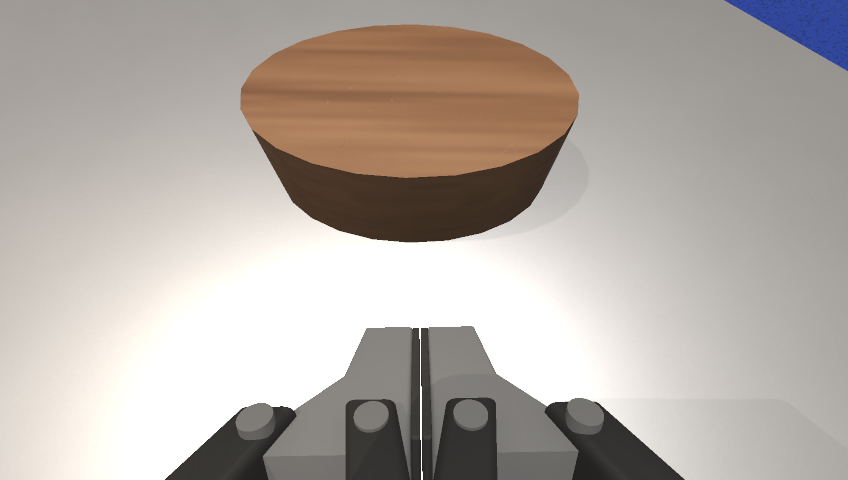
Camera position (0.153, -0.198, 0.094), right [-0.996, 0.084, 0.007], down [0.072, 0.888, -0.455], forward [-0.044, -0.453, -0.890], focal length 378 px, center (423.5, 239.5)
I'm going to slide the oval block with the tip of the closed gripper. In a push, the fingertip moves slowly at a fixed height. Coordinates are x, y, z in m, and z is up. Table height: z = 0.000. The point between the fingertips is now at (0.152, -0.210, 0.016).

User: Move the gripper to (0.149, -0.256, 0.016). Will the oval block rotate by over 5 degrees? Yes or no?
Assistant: No
